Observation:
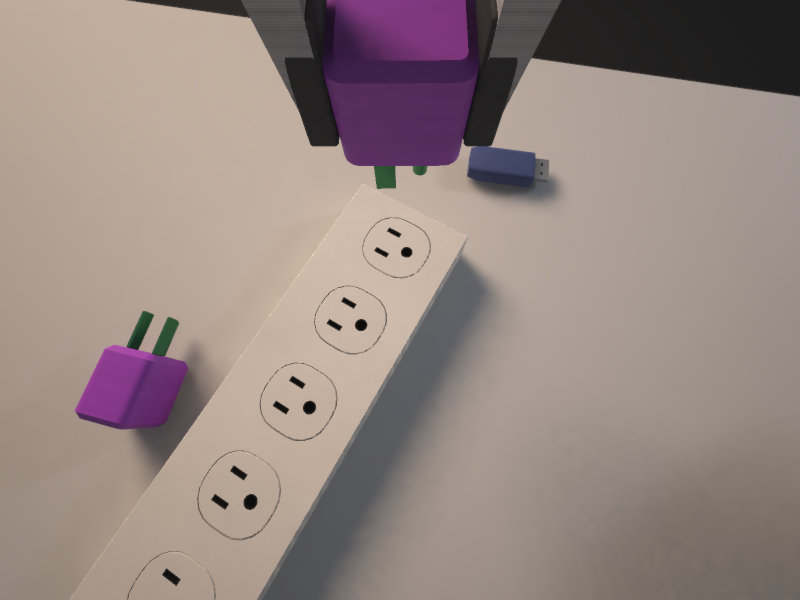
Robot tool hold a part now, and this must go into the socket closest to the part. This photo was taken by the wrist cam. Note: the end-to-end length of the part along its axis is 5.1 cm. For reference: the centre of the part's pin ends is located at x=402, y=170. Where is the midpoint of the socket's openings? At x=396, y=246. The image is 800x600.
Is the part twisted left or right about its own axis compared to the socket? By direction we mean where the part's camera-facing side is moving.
right
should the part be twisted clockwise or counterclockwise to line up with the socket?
clockwise
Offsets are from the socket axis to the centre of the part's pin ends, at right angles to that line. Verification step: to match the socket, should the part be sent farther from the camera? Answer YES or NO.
YES
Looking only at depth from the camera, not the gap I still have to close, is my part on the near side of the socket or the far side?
It's on the near side.
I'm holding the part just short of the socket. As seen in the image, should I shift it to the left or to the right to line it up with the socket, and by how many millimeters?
To the left, 2.7 mm
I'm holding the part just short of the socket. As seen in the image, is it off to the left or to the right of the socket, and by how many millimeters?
To the right, 2.7 mm
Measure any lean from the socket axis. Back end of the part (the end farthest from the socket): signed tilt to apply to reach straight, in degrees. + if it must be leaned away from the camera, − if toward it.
2°
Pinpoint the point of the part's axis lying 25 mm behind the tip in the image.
x=401, y=114
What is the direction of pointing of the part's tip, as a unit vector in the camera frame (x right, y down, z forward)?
[0.01, 0.25, 0.97]
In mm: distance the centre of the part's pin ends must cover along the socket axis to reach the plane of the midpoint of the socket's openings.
66.0 mm
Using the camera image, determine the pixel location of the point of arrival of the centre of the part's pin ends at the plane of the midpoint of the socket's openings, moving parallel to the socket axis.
x=402, y=252
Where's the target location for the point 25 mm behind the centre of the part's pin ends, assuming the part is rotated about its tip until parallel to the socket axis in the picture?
x=402, y=111
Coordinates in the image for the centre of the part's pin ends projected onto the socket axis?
x=393, y=162
